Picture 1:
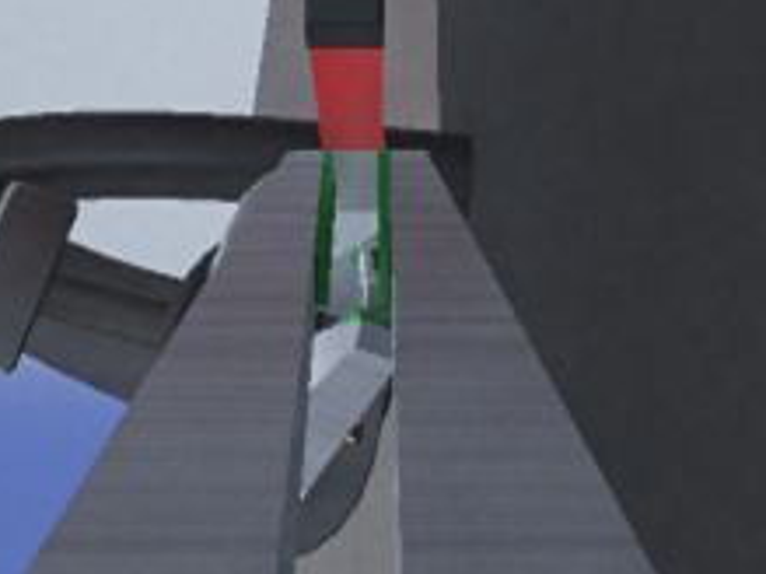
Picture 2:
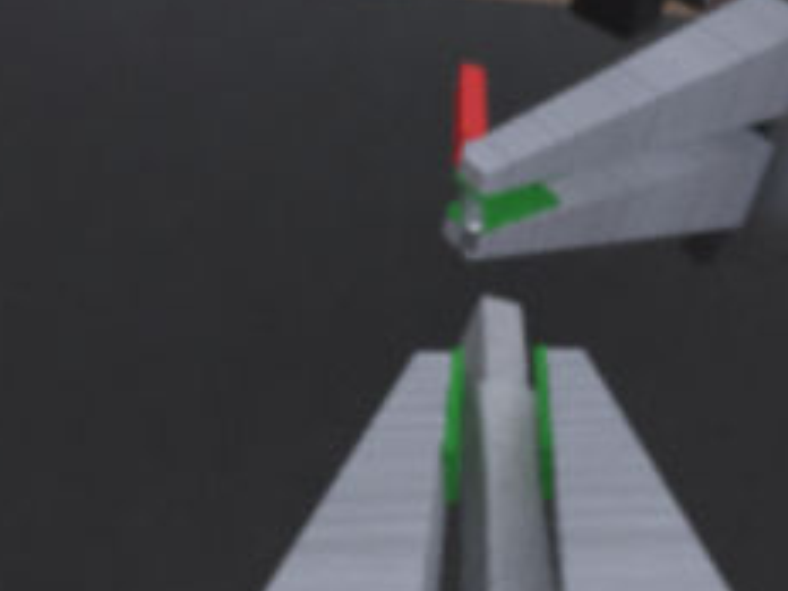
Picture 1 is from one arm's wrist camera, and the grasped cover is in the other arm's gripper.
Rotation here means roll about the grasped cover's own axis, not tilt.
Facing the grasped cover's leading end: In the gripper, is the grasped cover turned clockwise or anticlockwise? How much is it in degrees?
Anticlockwise, 23°
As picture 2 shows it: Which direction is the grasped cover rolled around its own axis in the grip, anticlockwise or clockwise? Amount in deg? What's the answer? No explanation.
Clockwise, 23°
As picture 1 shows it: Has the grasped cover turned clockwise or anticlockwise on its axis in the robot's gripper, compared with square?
Anticlockwise
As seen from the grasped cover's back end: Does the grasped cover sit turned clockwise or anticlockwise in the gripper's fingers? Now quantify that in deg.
Clockwise, 23°
